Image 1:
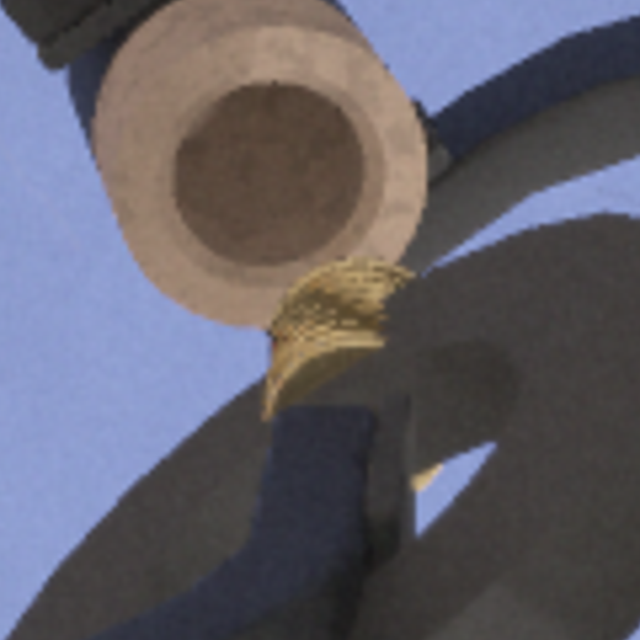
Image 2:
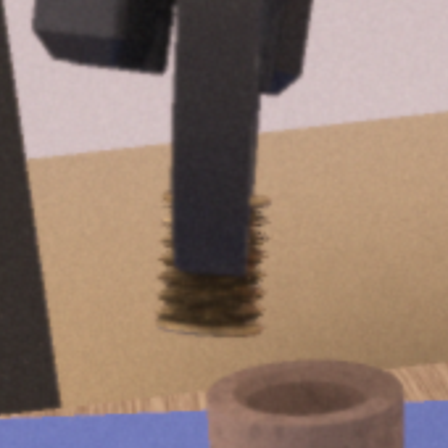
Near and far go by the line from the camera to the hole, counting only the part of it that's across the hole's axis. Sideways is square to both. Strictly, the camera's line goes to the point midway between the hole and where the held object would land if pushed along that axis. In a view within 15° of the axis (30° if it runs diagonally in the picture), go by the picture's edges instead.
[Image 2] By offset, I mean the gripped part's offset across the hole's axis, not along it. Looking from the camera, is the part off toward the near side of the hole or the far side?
Far side

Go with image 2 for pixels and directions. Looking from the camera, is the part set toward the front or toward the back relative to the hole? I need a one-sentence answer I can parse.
It is set toward the back.

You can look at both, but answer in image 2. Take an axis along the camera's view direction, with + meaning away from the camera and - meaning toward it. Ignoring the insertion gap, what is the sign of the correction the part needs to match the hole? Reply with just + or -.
-

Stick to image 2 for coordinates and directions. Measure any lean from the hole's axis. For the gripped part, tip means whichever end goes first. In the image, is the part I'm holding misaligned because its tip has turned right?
No

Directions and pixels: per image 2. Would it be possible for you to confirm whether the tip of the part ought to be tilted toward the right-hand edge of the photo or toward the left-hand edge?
It ought to be tilted toward the right-hand edge.

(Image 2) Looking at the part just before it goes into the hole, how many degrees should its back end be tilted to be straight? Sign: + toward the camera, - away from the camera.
+10°

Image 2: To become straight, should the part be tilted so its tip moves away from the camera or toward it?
It should be tilted so its tip moves away from the camera.

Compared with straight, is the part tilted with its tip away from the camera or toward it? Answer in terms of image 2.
It's tilted with its tip toward the camera.

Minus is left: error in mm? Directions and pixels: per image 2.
-8.2 mm

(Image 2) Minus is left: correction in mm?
8.2 mm

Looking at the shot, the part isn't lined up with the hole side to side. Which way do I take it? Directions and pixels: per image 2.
Right
